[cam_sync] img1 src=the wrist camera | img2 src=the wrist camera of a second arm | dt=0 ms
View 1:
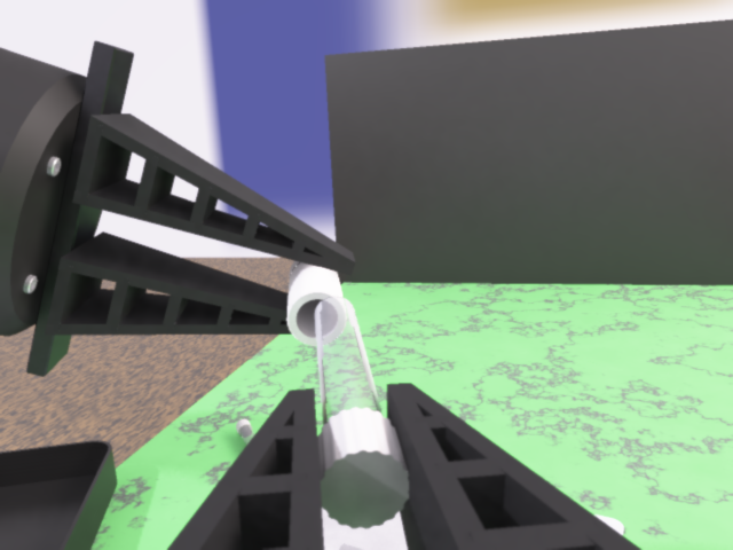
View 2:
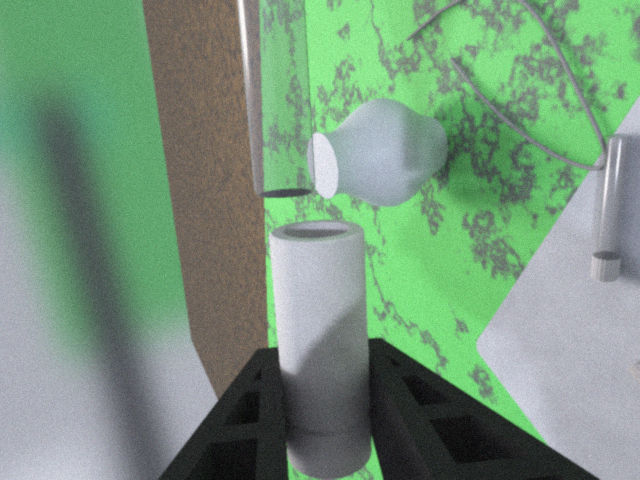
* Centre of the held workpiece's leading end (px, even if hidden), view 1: (334, 314)
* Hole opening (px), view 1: (317, 319)
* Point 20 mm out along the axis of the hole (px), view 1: (319, 347)
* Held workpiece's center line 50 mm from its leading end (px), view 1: (350, 404)
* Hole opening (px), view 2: (316, 229)
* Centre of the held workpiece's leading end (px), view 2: (285, 193)
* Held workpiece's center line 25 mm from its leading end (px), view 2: (274, 40)
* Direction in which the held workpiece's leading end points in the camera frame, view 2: [0.06, 0.96, 0.27]
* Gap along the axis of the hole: 6 mm
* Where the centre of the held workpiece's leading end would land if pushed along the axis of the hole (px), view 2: (288, 227)
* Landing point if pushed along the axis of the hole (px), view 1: (333, 306)
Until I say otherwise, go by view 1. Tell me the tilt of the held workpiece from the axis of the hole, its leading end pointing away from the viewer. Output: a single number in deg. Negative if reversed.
0
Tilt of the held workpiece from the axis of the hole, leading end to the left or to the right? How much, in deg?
0°
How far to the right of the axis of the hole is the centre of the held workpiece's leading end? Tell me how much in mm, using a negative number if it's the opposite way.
5
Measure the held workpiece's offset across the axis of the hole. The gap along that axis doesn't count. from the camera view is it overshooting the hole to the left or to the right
to the right
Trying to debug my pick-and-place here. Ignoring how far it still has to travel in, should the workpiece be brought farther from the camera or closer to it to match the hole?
Farther
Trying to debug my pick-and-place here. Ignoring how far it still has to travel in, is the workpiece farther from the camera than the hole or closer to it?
Closer
